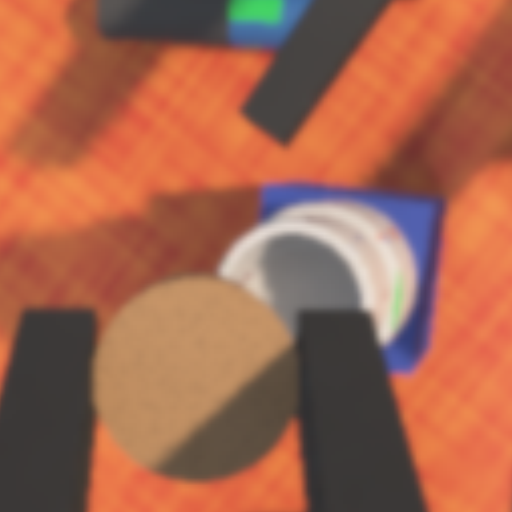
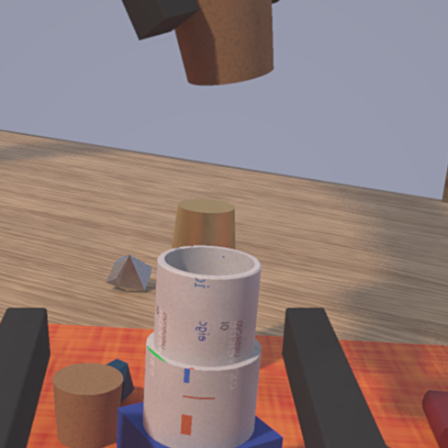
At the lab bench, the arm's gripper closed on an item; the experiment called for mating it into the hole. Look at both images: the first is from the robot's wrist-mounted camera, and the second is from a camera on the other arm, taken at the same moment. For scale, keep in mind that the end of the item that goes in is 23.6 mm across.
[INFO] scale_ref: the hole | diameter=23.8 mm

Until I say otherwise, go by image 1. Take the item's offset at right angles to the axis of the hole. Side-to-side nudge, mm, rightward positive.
4.1 mm
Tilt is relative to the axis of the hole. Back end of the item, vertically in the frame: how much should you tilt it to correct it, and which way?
2°, up
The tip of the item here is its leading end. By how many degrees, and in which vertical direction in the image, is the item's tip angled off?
2° up
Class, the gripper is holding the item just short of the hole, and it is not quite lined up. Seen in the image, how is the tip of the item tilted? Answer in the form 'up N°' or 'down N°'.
up 2°
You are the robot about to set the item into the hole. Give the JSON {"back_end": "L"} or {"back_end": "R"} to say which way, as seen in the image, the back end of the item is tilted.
{"back_end": "R"}
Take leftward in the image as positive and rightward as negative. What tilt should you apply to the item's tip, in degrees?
-15°
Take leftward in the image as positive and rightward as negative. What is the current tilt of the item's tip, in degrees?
15°
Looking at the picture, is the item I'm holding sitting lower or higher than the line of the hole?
lower
